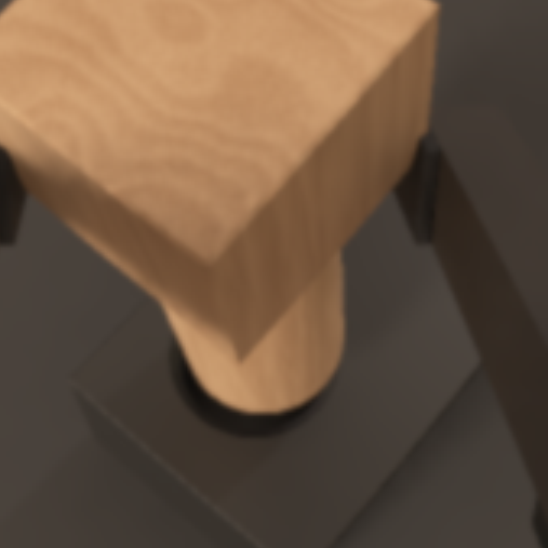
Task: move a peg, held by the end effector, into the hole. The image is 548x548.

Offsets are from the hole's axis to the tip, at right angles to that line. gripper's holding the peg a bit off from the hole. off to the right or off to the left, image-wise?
to the right
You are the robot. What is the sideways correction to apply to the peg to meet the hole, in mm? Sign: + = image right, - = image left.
-1.7 mm
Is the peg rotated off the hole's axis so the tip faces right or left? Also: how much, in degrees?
Right, 6°
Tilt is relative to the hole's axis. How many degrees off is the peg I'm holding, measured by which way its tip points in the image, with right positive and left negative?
6°
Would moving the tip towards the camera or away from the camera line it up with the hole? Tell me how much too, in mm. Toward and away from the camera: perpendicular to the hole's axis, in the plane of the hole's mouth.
Away, 0.4 mm
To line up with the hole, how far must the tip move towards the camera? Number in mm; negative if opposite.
-0.4
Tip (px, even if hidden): (265, 338)
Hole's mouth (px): (254, 355)
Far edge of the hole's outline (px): (262, 284)
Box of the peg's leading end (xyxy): [195, 272, 335, 406]
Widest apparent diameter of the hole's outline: 151 px
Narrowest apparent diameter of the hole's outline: 143 px
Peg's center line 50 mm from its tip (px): (241, 238)
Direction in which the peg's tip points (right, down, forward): [0.15, 0.47, 0.87]
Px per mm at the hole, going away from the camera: 4.8
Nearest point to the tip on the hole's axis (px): (256, 335)
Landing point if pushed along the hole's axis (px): (263, 357)
